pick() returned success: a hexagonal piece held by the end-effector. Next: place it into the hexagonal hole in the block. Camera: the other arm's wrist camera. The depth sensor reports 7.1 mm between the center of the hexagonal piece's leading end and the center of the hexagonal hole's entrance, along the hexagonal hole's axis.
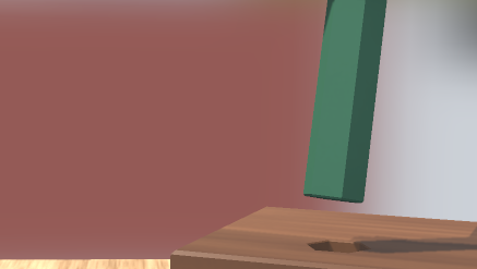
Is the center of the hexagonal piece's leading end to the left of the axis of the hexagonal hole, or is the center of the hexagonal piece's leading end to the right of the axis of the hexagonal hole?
Left

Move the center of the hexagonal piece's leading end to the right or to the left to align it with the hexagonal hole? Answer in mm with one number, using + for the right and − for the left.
1.0

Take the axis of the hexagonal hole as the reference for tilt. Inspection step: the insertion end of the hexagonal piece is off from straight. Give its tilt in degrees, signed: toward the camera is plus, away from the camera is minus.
10°

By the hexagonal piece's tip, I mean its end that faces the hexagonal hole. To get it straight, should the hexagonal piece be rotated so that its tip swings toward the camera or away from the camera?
Away from the camera

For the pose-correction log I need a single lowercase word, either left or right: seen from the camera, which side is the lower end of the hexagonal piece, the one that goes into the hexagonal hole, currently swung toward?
left

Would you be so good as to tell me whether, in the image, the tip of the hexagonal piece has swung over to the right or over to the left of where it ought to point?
It has swung 5° over to the left.
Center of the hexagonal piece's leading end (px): (332, 199)
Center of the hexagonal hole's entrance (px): (338, 246)
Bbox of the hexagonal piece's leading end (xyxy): [303, 195, 362, 203]
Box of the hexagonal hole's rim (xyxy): [308, 240, 368, 252]
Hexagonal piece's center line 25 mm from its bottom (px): (352, 35)
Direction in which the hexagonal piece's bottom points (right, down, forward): [-0.13, 0.98, -0.14]
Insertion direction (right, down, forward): [-0.02, 1.00, 0.02]
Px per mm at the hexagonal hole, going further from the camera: 1.3
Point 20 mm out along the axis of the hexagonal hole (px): (341, 112)
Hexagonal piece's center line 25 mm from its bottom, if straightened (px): (337, 30)
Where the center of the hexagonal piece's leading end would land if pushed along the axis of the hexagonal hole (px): (331, 247)
